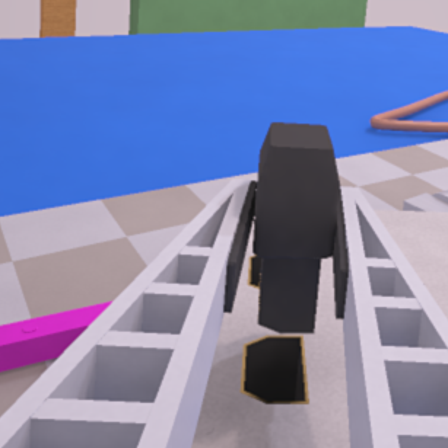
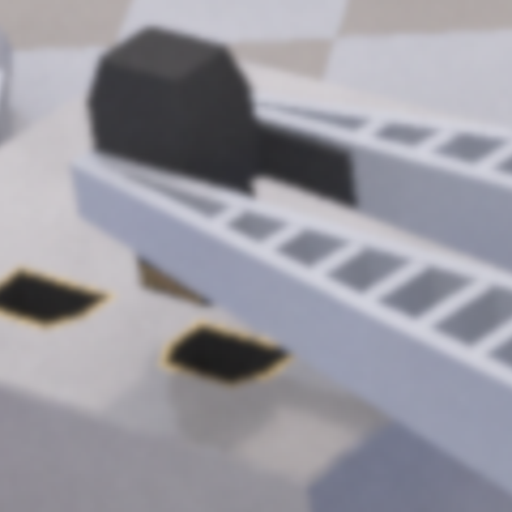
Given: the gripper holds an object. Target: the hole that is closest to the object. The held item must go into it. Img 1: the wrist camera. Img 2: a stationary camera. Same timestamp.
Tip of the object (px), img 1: (284, 306)
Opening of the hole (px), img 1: (274, 366)
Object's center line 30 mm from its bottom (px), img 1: (299, 151)
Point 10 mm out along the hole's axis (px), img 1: (278, 315)
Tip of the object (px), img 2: (197, 282)
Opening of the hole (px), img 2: (223, 356)
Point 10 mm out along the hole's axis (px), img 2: (213, 287)
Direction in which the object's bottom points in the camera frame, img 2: [0.13, 0.89, 0.43]
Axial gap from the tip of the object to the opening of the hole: 9.2 mm
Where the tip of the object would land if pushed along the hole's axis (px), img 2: (206, 344)
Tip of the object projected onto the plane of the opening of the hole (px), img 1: (280, 352)

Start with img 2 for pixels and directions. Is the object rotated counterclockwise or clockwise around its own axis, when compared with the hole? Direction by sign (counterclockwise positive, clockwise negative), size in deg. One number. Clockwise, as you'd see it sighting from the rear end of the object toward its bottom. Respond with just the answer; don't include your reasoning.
0

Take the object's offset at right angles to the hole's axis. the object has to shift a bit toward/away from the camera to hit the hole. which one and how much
toward, 3.5 mm

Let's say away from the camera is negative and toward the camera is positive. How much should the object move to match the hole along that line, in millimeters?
+3.5 mm
